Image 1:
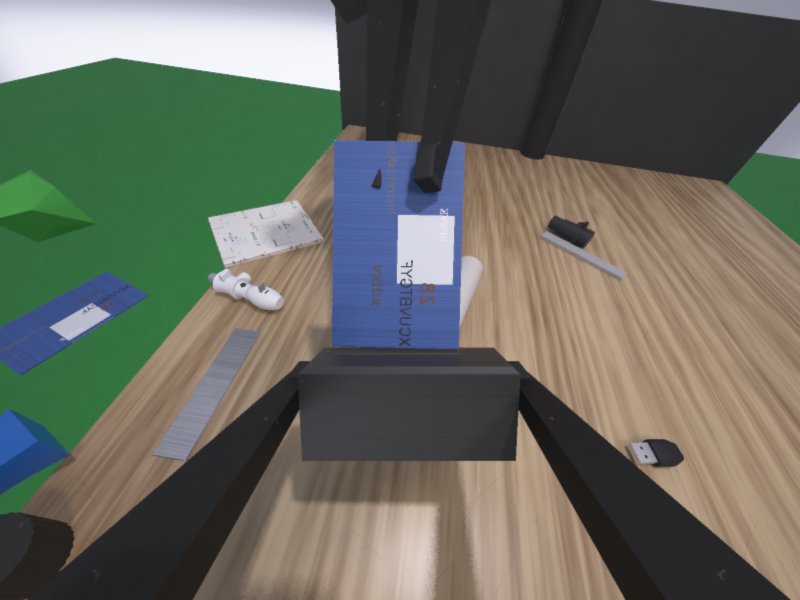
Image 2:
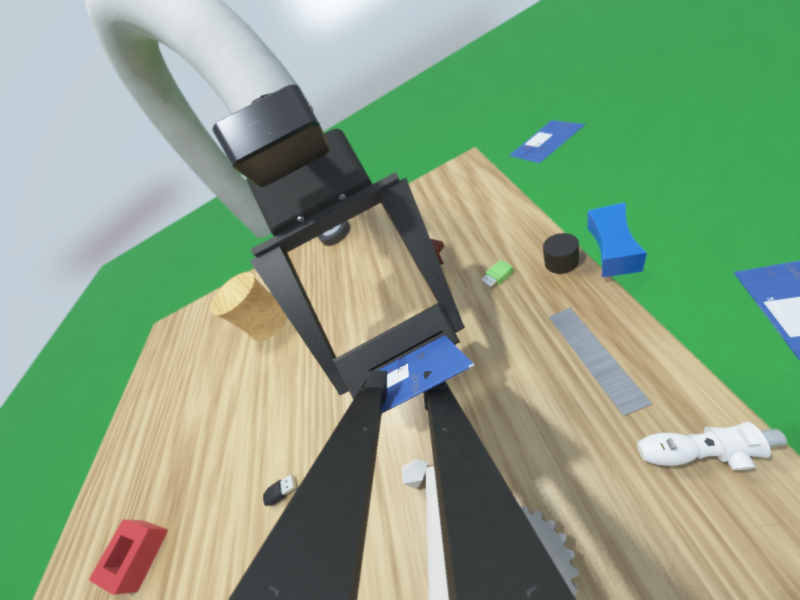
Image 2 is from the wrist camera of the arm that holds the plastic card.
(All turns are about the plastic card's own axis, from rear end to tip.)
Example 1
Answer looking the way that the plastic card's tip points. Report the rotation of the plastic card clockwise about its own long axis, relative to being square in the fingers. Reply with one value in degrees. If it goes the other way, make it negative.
-28

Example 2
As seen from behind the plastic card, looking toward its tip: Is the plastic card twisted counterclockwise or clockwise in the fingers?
counterclockwise

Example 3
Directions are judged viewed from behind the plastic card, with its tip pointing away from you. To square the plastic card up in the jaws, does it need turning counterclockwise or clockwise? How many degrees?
clockwise, 28°

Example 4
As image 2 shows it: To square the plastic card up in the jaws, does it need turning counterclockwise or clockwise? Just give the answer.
clockwise
